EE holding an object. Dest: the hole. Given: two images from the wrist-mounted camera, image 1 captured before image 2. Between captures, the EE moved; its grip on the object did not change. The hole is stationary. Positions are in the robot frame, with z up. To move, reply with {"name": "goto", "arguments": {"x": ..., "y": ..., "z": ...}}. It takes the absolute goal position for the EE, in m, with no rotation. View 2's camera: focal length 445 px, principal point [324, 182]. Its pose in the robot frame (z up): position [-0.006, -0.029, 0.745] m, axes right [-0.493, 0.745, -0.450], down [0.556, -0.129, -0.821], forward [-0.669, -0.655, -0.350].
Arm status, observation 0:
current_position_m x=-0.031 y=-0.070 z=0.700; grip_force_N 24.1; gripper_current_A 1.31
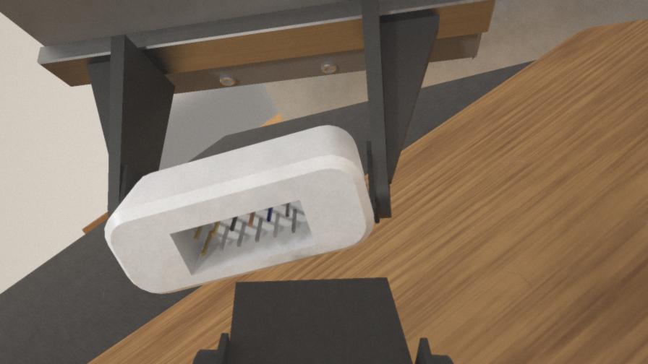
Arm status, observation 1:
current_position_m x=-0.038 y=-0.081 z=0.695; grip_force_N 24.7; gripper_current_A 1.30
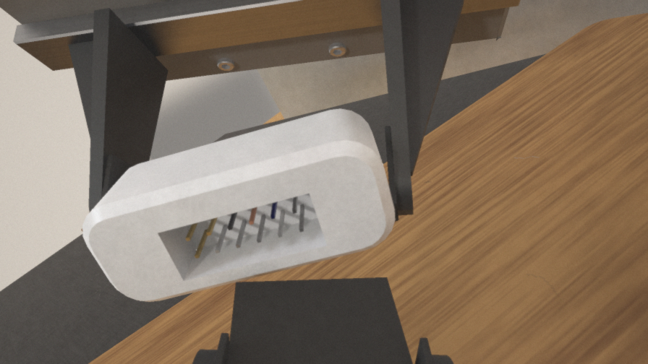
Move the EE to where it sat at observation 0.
{"name": "goto", "arguments": {"x": -0.031, "y": -0.070, "z": 0.700}}
